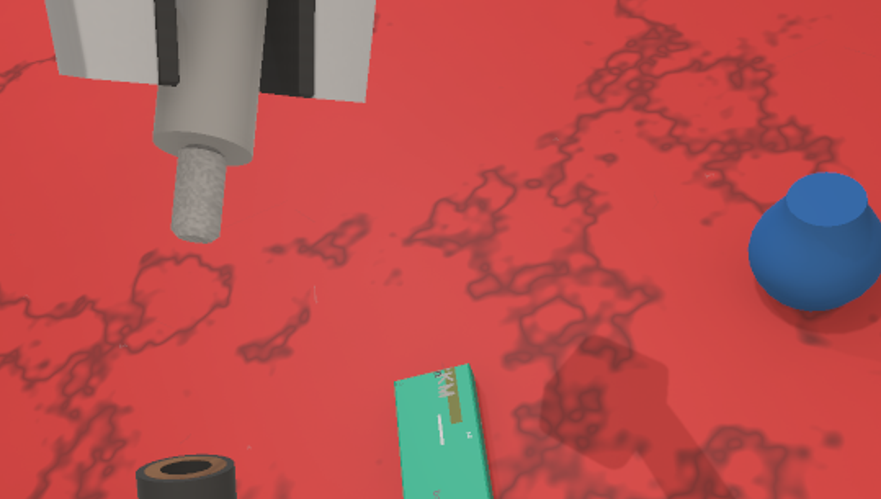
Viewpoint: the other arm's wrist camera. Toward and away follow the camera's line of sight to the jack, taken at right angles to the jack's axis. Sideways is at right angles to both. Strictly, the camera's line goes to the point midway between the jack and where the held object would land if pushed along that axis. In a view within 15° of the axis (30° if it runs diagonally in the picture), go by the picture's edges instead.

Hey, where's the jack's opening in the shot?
(186, 467)

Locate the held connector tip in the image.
(194, 239)

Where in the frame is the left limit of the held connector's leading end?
(177, 236)

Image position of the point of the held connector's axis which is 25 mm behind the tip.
(214, 37)

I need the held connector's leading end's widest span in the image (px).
35 px

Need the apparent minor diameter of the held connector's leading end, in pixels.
7 px

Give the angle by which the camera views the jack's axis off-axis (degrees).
74°

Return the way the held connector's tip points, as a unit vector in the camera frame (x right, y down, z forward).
[-0.07, 1.00, -0.07]

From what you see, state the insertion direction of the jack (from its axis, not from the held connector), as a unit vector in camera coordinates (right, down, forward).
[-0.01, 0.98, 0.19]

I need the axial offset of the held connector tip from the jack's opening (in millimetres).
28.6 mm

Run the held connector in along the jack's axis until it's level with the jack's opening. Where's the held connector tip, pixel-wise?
(210, 468)

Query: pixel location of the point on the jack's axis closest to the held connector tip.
(169, 239)

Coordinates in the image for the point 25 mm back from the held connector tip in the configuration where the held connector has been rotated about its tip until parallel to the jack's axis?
(179, 15)

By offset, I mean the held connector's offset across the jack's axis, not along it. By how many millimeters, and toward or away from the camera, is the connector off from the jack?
1.5 mm toward the camera.

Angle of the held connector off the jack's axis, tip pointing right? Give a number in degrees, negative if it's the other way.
-9

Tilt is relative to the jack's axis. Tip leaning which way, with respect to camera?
Toward the camera.

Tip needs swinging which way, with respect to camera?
Away from the camera.

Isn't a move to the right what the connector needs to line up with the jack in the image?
No

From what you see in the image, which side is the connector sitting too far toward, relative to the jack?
The right
